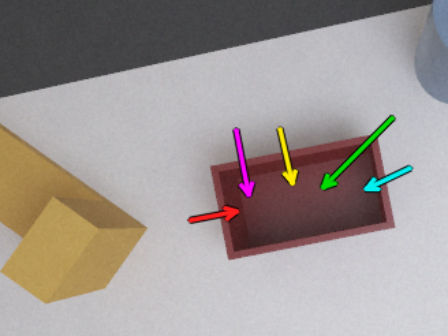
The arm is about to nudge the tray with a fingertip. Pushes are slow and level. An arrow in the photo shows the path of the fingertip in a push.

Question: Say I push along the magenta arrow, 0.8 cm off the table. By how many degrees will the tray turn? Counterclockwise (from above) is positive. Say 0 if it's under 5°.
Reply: 27
